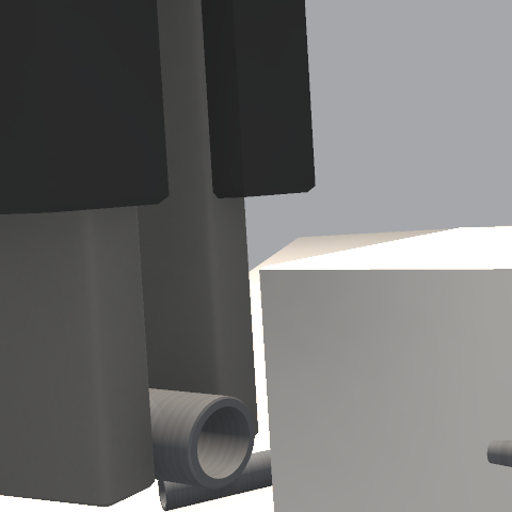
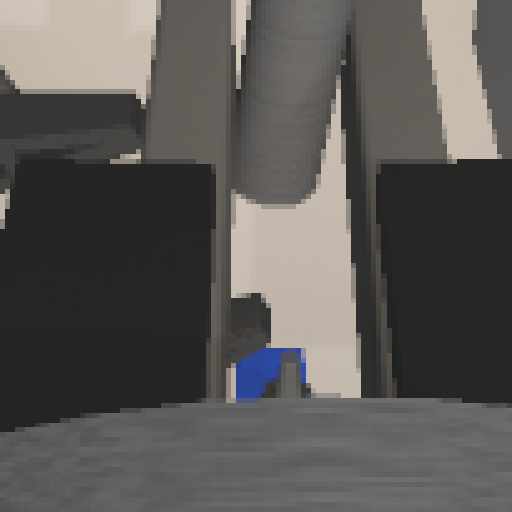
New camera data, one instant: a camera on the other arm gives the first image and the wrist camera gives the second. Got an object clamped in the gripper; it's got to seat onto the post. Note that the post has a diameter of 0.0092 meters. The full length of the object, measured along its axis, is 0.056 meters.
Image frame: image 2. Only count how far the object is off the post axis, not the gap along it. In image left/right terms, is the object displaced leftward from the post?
Yes
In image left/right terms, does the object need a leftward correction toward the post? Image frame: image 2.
No
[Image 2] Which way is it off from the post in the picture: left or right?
Left
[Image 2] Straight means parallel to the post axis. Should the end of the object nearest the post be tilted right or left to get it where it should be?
right
